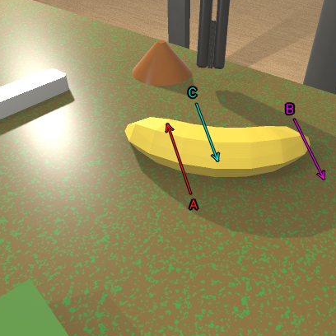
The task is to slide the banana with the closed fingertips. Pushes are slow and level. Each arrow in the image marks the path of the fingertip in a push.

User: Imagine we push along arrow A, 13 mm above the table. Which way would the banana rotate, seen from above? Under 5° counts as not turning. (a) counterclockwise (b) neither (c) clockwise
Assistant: c
